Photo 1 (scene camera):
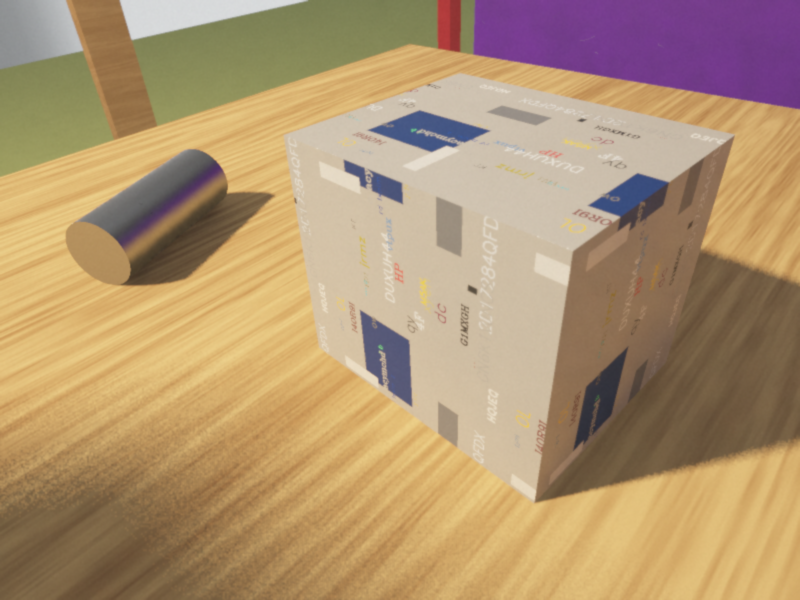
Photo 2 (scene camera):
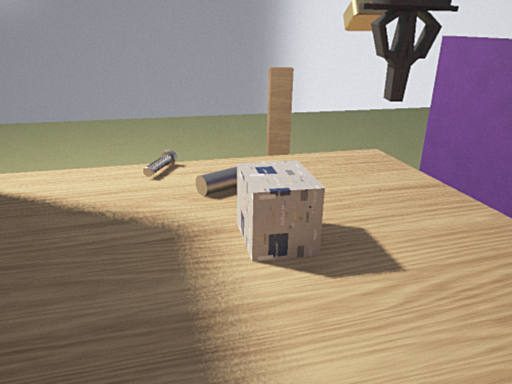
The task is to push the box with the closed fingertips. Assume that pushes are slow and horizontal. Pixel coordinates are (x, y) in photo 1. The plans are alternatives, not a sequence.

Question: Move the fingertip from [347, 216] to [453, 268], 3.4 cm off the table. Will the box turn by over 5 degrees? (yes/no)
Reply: no

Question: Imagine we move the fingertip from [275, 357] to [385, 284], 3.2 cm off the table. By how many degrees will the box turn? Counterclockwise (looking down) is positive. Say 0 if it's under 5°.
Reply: -22

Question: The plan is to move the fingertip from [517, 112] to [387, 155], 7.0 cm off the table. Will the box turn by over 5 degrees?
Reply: Yes
